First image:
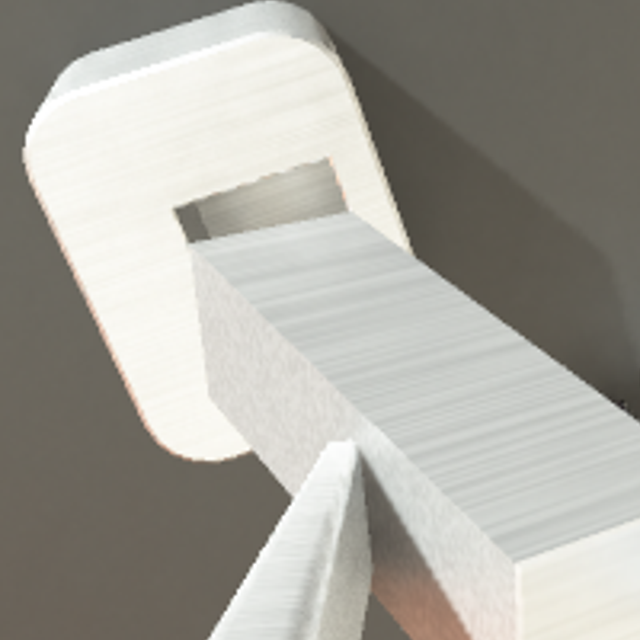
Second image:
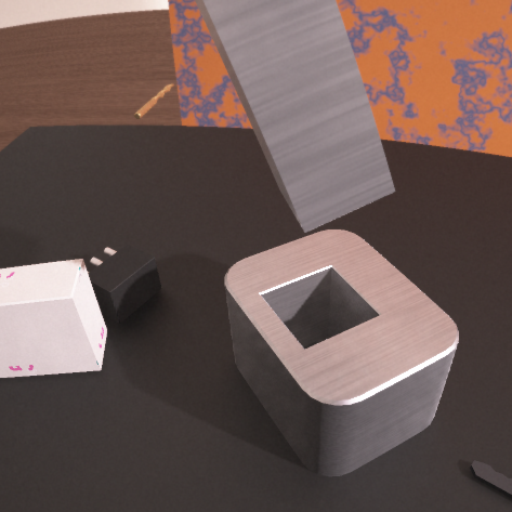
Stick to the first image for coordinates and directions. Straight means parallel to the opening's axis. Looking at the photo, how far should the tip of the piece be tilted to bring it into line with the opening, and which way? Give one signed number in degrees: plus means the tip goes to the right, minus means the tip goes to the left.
18°
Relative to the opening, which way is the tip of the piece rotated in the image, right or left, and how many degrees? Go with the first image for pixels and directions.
Left, 18 degrees
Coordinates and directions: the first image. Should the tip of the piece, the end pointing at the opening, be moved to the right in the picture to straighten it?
Yes
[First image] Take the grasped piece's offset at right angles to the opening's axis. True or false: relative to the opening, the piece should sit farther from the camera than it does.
True
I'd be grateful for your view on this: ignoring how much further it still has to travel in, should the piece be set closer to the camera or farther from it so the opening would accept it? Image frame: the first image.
farther
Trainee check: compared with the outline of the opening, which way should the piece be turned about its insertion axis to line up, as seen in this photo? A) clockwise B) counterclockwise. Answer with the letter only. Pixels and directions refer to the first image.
B
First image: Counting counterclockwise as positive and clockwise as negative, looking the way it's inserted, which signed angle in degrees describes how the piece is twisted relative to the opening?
-14°
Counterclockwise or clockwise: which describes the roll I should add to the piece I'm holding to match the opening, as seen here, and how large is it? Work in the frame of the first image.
Counterclockwise, 14°.
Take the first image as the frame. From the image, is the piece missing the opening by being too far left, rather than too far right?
Yes
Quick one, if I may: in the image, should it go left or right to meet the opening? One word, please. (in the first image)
right
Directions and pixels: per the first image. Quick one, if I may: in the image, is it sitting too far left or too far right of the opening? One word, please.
left
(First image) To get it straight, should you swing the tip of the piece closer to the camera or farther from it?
farther
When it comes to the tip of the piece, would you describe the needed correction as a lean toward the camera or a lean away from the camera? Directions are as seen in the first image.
Away
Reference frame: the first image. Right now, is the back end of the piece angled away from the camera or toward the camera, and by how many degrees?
Away from the camera, 6 degrees
